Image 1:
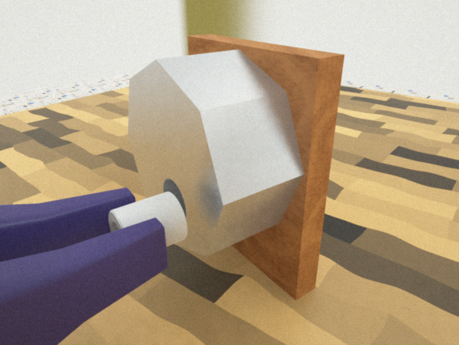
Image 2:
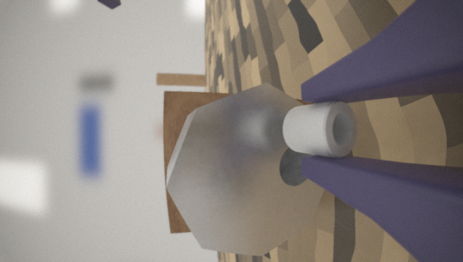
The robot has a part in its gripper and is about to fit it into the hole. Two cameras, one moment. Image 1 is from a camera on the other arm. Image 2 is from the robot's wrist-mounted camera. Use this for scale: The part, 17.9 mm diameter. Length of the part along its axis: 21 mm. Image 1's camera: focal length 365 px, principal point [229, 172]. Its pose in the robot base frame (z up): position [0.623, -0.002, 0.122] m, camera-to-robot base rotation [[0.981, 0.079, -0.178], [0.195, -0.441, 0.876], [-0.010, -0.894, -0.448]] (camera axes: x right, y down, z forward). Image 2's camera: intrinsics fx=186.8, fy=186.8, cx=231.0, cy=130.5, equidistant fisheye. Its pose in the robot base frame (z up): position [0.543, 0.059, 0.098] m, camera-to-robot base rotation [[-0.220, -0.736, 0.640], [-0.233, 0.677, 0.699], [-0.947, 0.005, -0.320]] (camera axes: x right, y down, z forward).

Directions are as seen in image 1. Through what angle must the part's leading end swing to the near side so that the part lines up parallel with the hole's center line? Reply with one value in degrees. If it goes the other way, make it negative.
0

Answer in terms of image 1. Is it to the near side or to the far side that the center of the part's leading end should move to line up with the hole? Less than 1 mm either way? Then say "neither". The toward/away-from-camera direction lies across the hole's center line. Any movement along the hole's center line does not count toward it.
Far side

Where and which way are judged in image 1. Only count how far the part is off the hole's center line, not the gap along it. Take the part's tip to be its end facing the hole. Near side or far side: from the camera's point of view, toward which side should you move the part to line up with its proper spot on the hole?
Far side
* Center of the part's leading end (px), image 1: [174, 215]
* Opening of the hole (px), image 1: [174, 201]
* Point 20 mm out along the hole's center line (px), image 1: [126, 217]
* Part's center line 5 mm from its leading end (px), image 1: [161, 220]
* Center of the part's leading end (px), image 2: [301, 129]
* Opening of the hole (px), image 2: [297, 165]
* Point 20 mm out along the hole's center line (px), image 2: [330, 173]
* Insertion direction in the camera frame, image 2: [-0.32, -0.01, 0.95]
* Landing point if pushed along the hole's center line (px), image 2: [289, 129]
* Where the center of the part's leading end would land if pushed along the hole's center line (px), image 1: [194, 208]

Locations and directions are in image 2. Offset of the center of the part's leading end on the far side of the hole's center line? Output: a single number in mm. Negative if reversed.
-7
